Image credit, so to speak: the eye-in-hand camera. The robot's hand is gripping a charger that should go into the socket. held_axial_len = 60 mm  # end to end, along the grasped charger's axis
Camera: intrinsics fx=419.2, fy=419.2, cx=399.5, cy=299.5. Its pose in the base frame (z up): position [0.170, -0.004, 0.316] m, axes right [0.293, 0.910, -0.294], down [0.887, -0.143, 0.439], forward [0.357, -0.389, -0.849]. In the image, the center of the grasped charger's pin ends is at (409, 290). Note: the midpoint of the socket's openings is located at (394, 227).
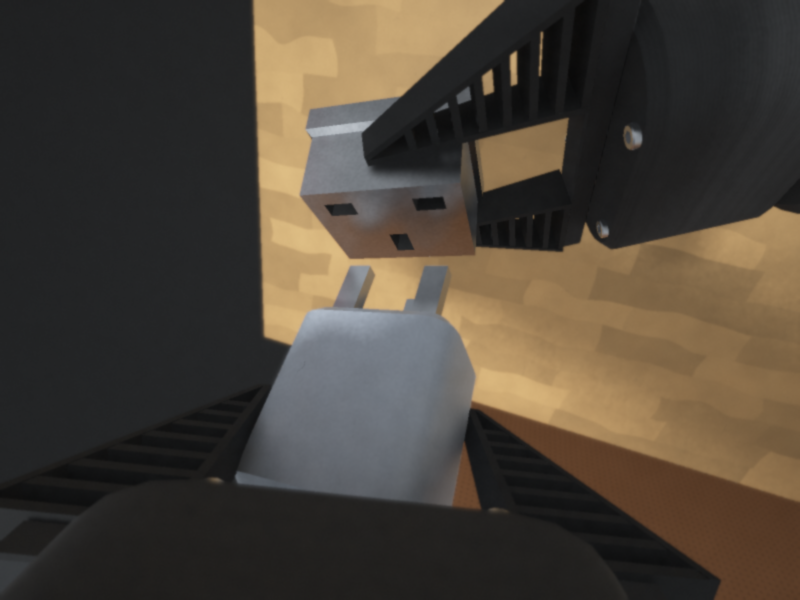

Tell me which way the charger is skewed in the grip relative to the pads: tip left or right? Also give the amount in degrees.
right, 10°
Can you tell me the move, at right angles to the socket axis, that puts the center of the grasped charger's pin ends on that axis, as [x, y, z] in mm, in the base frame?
[-12.3, 1.8, 11.2]
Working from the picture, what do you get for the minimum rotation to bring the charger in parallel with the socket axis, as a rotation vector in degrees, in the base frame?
[-2, 14, 4]
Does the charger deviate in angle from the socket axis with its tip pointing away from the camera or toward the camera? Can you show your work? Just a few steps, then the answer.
If it were straight, the charger would be seen about 68° from end-on
It's seen about 57° from end-on
Its tail end leans 68 - 57 = 11° toward the camera, so its tip points away from the camera
Final answer: away
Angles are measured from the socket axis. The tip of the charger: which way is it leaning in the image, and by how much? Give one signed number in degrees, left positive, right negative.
-10°
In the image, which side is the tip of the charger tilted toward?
Right
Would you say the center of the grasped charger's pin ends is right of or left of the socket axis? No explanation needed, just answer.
right
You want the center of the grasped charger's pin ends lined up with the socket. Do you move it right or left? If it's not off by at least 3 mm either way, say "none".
left
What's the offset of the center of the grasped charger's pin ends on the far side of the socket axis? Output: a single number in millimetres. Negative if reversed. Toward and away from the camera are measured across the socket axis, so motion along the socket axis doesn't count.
+15.6
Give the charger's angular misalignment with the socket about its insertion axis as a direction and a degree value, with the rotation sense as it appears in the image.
anticlockwise 6 deg
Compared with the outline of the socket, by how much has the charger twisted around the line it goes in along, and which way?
Anticlockwise, 6°.
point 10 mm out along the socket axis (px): (390, 262)
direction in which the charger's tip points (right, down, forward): [0.26, -0.81, 0.52]
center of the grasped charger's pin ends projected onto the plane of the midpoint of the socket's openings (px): (413, 257)
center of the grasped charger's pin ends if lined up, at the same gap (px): (390, 264)
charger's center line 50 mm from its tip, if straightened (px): (390, 481)
